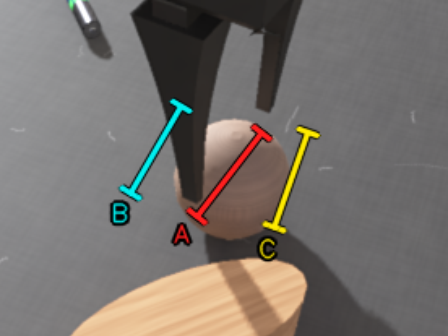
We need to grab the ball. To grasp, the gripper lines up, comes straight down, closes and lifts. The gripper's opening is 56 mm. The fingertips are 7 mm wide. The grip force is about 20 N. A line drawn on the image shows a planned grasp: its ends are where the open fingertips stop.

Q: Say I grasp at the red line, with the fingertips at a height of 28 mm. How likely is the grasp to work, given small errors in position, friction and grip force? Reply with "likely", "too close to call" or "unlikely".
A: likely
